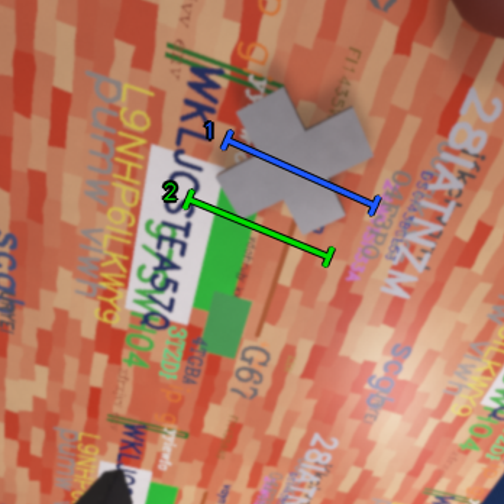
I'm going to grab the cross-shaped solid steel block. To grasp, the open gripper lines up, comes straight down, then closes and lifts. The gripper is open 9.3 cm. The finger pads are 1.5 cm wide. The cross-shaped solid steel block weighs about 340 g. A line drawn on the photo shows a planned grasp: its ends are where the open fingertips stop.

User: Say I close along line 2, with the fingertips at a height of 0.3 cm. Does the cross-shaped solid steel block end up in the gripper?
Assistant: No.
